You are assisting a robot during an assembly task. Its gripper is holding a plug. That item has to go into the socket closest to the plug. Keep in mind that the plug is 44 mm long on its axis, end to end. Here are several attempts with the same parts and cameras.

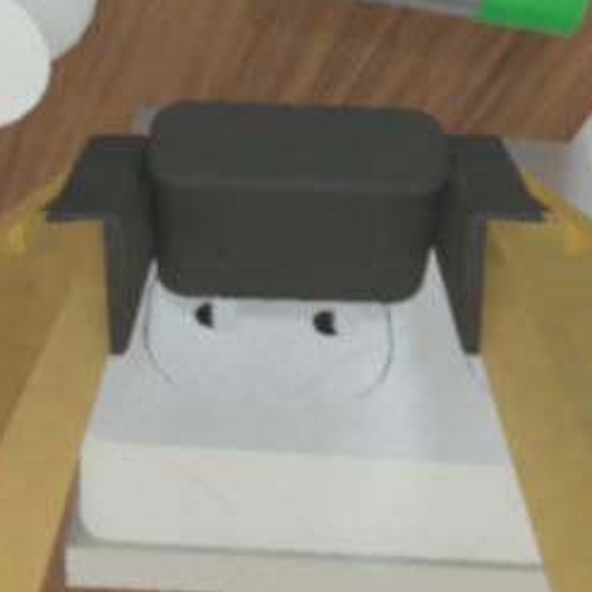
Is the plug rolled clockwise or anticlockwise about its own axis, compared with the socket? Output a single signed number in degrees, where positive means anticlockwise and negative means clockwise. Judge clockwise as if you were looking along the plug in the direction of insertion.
0
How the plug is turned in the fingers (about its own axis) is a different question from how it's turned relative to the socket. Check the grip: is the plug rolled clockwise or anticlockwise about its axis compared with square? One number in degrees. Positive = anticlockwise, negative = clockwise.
0
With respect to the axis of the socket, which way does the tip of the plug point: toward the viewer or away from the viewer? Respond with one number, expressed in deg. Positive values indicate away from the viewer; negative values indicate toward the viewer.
+7
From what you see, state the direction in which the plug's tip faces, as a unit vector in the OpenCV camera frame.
[-0.05, 0.67, 0.74]

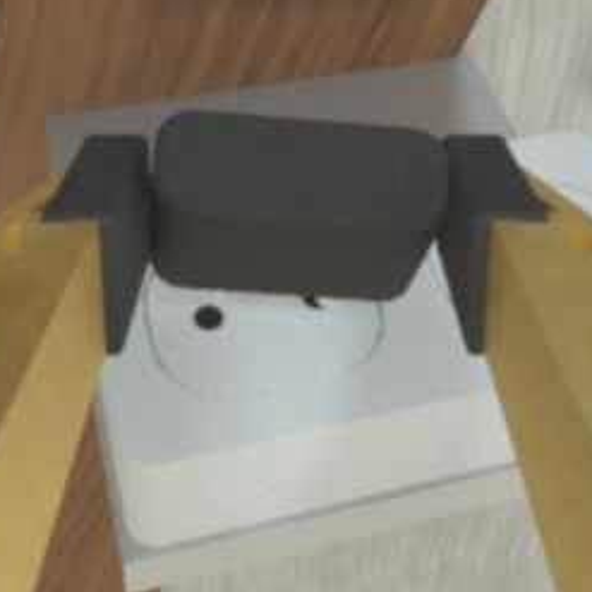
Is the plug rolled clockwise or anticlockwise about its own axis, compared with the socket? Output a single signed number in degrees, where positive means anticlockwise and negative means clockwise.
-16
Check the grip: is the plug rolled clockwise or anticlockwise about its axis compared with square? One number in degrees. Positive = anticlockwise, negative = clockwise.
-1
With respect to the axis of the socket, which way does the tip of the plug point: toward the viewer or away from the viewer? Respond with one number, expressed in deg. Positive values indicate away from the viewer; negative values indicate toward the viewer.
+14
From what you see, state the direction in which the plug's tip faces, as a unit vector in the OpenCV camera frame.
[-0.12, 0.51, 0.85]

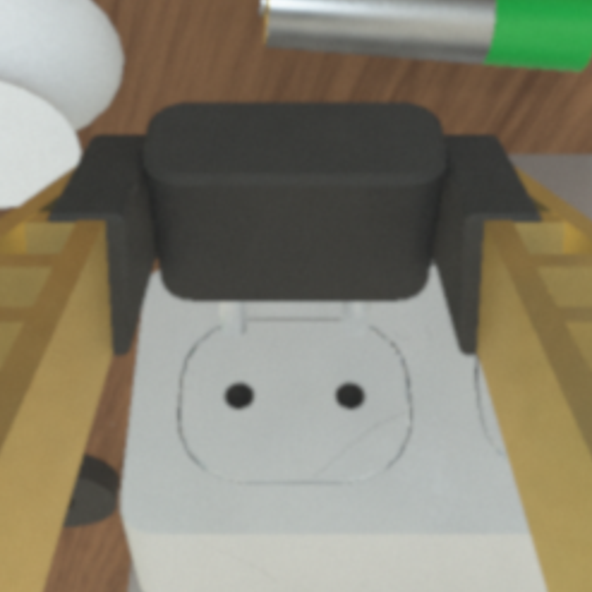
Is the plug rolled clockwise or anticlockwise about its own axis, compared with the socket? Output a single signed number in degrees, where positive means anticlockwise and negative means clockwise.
0
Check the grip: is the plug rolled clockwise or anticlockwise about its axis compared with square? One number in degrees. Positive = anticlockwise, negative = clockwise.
0
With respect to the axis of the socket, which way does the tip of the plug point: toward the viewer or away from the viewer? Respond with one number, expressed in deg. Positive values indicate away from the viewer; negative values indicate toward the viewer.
0
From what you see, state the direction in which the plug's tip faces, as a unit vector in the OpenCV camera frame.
[0.00, 0.70, 0.71]
